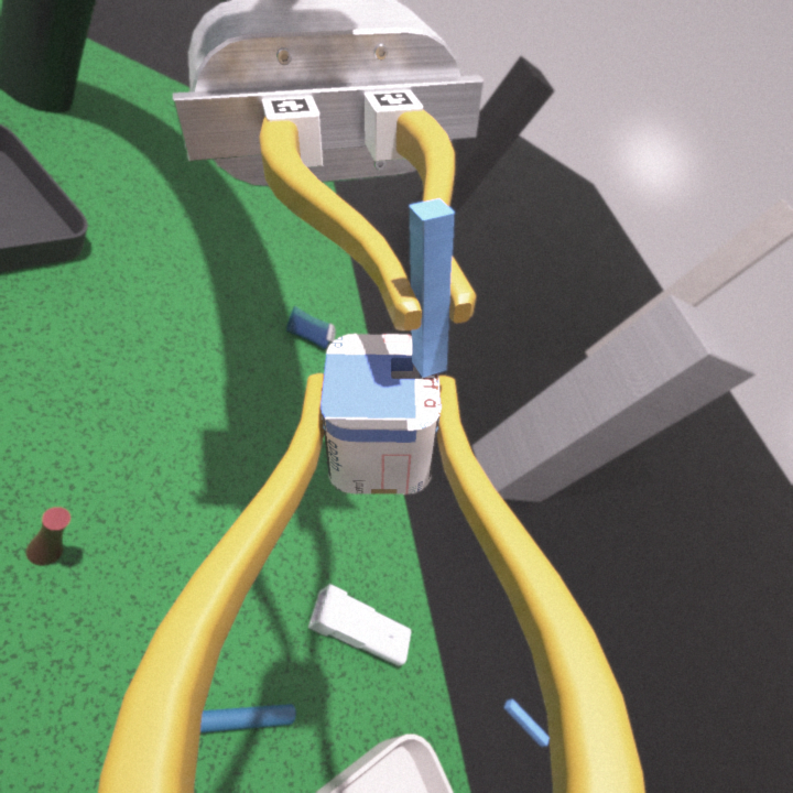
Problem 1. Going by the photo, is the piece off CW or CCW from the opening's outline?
It's off 22° CCW.

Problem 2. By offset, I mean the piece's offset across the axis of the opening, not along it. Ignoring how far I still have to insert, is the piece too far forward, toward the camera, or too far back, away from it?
It's too far back.

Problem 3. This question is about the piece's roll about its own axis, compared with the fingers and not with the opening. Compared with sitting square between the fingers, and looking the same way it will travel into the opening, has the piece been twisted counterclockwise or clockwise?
counterclockwise

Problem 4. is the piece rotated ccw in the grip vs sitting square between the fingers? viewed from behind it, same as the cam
yes

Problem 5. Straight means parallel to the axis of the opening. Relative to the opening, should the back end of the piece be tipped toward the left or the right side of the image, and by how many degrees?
Toward the right side, 4 degrees

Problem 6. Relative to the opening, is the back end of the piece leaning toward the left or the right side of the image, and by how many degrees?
Toward the left side, 4 degrees

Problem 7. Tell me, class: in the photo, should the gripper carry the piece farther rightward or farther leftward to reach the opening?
It should carry it farther leftward.

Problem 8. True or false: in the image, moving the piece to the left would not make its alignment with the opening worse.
True

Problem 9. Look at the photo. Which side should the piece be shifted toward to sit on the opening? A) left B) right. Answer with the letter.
A
